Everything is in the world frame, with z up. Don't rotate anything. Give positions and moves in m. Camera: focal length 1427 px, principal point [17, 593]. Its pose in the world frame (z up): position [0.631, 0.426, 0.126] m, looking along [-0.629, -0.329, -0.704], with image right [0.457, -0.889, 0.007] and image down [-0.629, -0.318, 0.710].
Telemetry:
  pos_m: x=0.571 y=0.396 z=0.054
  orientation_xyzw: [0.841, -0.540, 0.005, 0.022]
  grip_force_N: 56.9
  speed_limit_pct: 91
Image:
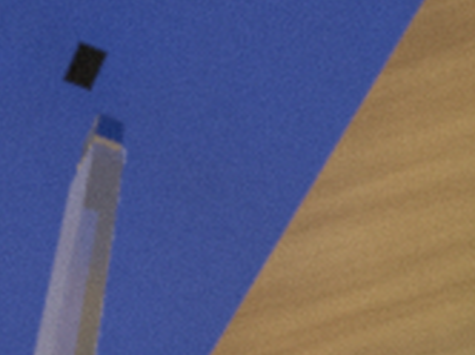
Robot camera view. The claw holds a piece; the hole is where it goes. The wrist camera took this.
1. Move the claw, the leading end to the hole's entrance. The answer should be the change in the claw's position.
x=0.003 y=0.003 z=-0.004
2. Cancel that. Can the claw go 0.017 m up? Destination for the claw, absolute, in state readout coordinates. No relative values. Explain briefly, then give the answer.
Now at x=0.571 y=0.396 z=0.054
Move by x=0.000 y=0.000 z=0.017
x: 0.571 + 0.000 = 0.571
y: 0.396 + 0.000 = 0.396
z: 0.054 + 0.017 = 0.071
Final answer: x=0.571 y=0.396 z=0.071
